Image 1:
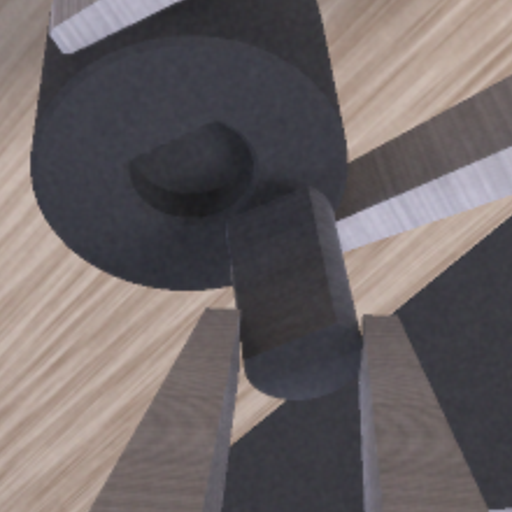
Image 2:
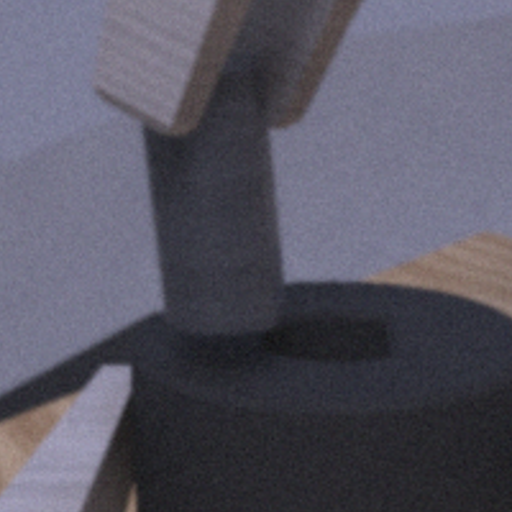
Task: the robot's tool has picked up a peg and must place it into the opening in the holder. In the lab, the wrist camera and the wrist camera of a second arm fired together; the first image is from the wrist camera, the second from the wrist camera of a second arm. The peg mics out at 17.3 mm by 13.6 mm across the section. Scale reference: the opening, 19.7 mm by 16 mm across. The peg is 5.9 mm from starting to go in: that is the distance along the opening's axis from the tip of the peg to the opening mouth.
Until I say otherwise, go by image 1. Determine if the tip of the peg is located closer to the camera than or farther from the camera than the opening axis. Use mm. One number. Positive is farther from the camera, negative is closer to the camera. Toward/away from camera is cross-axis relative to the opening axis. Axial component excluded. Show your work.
Image 1: tip at (279, 223), opening at (191, 172)
Image 2: tip at (239, 310), opening at (338, 334)
Let g be the gap along the axis, d the offset away from image 1's camera, and s the offset to the right in image 1
s ≈ 13.2 mm
In image 1 it looks 8.4 mm out along the axis: 0.6 g + 0.8 d - 0.04 s = 8.4
In image 2 it looks 2.8 mm out along the axis: 0.95 g + 0.13 d - 0.28 s = 2.8
Solving: g = 5.9 mm, d = 6.7 mm
=> 6.7
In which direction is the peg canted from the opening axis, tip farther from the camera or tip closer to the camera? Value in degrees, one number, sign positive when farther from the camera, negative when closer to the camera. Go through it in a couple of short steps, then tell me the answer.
If it were straight, the peg would be seen about 39° from end-on
It's seen about 44° from end-on
Its rear end leans 44 - 39 = 5° farther from the camera, so its tip points closer to the camera
=> -5
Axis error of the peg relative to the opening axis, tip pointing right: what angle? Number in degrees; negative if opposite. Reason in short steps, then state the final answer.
Tip at (279, 223)
20 mm back along its center line: (296, 316)
If it were straight, that would be at (289, 309)
The difference has a component of 6.3 px right
At about 6.84 px/mm, that's 6.3 / 6.84 = 0.9 mm
Its rear end leans asin(0.9 / 20) = 3° that way, so its tip points left
=> -3
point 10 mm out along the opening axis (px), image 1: (192, 212)
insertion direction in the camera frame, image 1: [-0.09, -0.62, 0.78]
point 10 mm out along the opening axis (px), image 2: (339, 256)
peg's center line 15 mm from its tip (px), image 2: (225, 185)
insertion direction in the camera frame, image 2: [0.00, 0.97, 0.25]
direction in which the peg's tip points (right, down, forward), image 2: [0.09, 0.96, 0.26]
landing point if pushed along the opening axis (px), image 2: (240, 358)
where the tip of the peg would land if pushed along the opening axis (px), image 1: (277, 200)
